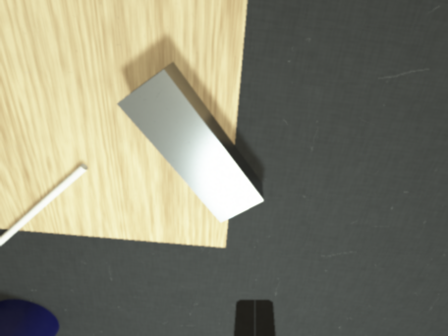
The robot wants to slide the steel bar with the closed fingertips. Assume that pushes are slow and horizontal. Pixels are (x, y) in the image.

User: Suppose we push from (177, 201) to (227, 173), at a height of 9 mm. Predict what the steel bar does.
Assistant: It slides, and turns counterclockwise by about 25° (seen from above).
